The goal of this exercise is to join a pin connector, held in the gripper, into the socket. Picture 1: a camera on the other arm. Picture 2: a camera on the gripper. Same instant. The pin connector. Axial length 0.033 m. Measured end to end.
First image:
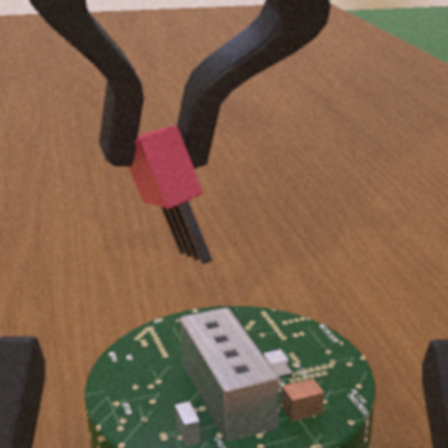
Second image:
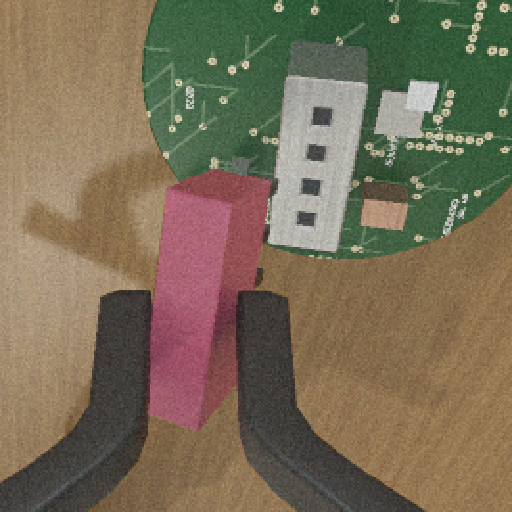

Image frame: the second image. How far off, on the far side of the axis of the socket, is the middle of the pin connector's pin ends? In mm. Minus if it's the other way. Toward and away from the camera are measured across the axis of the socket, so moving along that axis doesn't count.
-0.2

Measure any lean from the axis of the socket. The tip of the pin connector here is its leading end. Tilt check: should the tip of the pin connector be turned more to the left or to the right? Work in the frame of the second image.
left

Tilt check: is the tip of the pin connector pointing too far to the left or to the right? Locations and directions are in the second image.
right

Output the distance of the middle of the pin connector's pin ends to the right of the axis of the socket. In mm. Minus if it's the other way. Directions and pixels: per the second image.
-7.8

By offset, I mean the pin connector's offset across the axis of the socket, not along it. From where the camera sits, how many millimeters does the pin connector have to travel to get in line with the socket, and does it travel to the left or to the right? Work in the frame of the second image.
7.8 mm, to the right

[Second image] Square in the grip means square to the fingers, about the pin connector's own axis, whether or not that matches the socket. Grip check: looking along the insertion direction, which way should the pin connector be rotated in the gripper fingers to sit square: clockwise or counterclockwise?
Counterclockwise

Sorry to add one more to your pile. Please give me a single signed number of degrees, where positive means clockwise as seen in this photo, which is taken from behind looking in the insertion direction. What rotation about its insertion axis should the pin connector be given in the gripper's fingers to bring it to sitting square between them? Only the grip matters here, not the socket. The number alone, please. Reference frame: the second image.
-7.3

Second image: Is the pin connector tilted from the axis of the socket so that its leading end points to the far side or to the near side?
Far side

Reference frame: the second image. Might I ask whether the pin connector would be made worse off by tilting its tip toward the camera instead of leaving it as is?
No
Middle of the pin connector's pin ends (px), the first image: (195, 257)
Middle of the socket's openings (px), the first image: (226, 345)
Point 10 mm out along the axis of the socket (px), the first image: (225, 314)
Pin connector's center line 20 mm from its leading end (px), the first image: (165, 183)
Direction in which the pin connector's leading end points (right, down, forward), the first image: [0.35, 0.89, 0.29]
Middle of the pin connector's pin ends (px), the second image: (260, 252)
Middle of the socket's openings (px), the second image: (313, 171)
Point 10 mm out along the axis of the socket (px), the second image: (311, 199)
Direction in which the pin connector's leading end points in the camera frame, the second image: [0.37, -0.28, 0.89]
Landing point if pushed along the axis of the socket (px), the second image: (275, 166)
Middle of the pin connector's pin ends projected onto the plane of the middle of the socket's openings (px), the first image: (199, 350)

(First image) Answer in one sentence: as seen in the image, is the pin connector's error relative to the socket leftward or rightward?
Its error is leftward.

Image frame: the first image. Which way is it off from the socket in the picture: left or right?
Left
